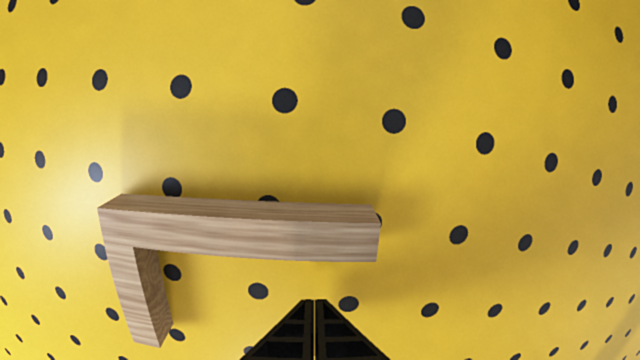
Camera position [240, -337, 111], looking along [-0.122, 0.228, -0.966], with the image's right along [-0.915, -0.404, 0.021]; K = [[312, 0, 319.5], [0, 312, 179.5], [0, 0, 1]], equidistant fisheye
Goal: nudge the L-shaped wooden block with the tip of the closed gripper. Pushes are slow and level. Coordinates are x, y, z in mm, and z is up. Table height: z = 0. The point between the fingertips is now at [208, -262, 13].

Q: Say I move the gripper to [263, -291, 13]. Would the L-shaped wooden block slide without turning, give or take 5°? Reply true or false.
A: false
